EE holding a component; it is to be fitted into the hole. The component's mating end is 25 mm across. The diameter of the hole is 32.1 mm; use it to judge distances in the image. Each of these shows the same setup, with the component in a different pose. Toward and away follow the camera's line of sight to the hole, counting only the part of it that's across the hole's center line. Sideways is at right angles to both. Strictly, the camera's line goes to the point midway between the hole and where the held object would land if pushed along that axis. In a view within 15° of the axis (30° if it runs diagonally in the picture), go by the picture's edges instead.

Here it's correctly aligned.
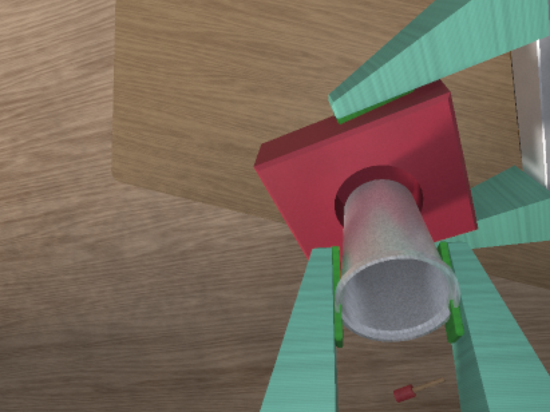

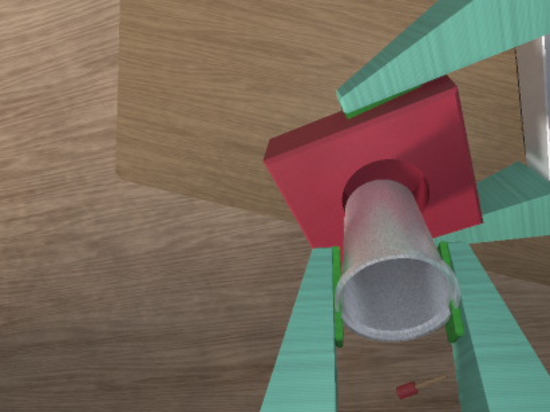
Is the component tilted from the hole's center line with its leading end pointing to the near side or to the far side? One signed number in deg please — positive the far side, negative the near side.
0

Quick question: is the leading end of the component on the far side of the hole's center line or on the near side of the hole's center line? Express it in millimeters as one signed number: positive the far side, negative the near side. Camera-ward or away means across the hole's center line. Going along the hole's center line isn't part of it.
0.1
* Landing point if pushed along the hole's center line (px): (378, 200)
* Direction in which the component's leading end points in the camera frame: [-0.01, -0.61, 0.80]

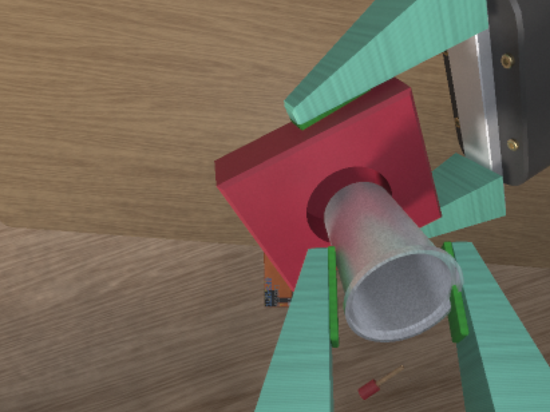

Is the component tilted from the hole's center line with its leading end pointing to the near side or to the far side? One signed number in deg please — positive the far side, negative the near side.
2

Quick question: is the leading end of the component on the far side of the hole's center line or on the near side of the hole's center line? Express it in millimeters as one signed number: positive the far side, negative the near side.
2.3
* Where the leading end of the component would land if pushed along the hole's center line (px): (356, 210)
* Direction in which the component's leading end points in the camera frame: [-0.23, -0.57, 0.79]
